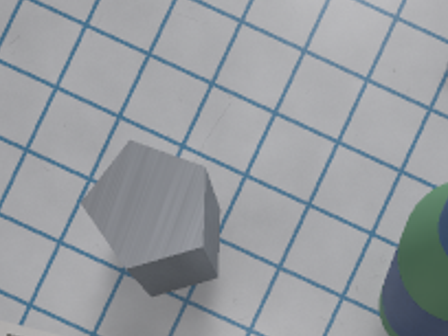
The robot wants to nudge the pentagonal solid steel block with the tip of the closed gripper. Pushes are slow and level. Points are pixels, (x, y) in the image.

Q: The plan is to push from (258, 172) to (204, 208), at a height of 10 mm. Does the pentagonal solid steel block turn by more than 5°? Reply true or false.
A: false
